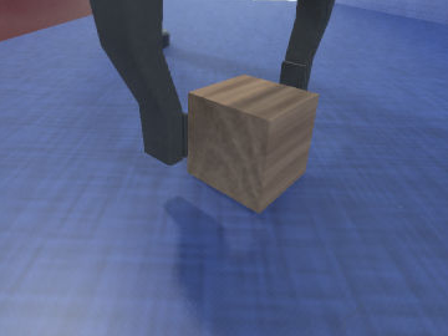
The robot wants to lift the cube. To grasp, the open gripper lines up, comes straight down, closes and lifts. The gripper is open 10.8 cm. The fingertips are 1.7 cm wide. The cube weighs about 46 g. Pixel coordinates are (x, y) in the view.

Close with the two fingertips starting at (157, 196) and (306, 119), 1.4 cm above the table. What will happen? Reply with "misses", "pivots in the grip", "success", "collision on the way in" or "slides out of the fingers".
success
